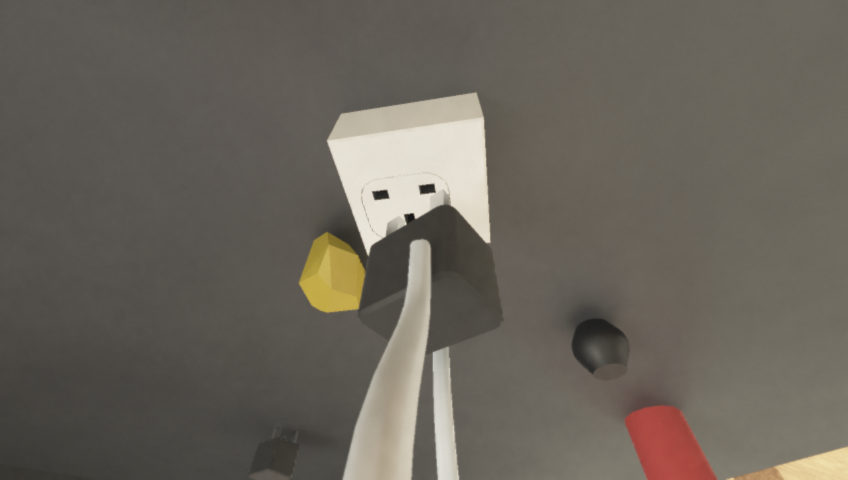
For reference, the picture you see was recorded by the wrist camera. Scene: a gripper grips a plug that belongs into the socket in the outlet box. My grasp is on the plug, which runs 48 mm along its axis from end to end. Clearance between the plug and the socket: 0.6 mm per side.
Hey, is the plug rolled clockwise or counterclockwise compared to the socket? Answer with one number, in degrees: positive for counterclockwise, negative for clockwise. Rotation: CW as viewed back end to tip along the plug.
+28
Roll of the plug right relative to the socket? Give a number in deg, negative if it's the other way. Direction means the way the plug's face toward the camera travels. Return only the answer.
-28
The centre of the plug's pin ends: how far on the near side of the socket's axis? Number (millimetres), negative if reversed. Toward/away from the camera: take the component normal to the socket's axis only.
+9.6
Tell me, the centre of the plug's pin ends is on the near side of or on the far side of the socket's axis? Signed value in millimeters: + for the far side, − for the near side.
-9.6
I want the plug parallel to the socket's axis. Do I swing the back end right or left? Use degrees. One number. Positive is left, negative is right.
0
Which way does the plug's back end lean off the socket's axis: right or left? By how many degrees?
0°
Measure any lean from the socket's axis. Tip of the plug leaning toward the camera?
Yes
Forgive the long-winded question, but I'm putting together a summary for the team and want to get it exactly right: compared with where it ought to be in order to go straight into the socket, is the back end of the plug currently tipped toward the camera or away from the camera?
Away
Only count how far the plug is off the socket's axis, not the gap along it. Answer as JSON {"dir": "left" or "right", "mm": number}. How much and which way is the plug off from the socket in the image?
{"dir": "right", "mm": 10.9}
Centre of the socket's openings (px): (407, 208)
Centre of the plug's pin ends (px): (431, 223)
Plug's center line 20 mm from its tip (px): (431, 257)
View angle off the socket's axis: 35°
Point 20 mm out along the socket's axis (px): (405, 235)
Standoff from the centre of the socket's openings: 23.2 mm
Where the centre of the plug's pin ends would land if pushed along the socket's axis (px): (431, 192)
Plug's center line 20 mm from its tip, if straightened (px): (431, 256)
